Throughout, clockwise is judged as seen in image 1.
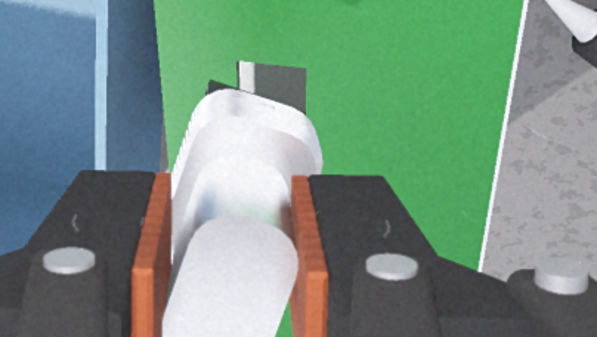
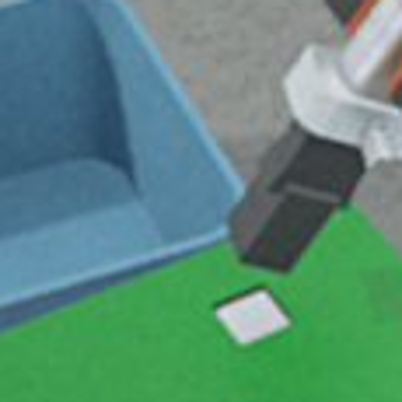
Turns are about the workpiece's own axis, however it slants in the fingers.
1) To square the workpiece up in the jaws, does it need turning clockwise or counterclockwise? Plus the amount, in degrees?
counterclockwise, 18 degrees
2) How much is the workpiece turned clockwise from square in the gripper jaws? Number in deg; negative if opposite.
+18
